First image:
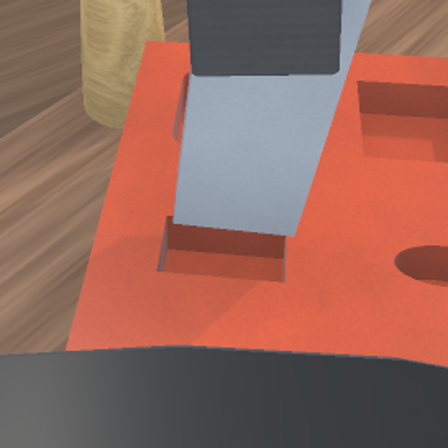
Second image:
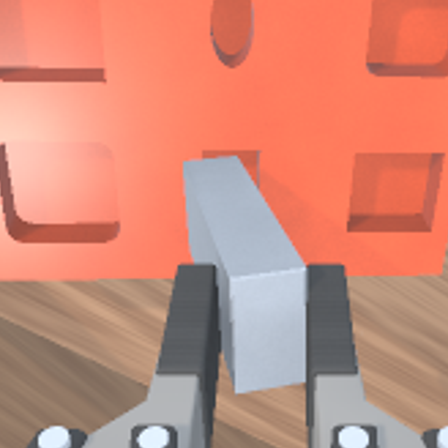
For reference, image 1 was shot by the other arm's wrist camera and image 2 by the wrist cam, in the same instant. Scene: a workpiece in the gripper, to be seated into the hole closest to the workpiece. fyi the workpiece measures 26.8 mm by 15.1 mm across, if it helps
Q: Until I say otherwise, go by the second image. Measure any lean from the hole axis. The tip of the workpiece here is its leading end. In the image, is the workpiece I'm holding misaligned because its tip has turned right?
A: No
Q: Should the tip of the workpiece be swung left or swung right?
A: It should be swung right.
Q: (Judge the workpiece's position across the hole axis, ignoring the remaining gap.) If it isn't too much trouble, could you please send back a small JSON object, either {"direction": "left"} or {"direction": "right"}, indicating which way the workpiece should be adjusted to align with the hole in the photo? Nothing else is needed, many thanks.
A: {"direction": "right"}
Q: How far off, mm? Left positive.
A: 5.3 mm
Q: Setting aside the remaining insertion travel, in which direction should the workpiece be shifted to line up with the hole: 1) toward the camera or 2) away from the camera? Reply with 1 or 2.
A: 2
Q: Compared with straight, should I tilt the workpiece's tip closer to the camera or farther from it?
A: Closer to the camera.
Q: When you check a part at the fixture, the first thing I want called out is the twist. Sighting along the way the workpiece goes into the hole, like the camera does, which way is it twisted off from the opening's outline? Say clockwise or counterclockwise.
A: counterclockwise
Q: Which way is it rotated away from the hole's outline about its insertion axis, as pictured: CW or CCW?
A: CCW
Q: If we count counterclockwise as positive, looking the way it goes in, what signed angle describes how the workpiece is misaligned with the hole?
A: 3°
